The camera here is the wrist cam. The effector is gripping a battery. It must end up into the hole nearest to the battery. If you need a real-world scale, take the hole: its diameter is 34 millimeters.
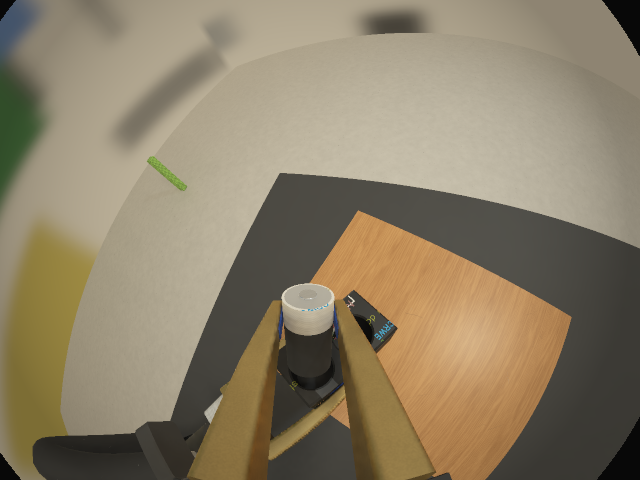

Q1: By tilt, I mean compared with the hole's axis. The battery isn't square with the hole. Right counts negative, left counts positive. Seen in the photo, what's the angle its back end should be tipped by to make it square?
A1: 5°
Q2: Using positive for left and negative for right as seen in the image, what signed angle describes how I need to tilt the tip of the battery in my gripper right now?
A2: -5°
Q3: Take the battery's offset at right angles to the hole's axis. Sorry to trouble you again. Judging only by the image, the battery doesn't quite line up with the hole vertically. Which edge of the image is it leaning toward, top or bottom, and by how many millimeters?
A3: Top, 4 mm
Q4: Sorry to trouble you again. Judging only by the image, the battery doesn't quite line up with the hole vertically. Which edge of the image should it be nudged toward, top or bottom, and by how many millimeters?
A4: Bottom, 4 mm
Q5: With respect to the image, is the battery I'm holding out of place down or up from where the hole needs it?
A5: up
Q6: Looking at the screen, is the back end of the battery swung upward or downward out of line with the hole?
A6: upward
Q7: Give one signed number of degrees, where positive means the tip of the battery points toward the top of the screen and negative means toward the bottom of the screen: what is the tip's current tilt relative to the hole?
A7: -31
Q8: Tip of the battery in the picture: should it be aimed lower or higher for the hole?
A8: higher
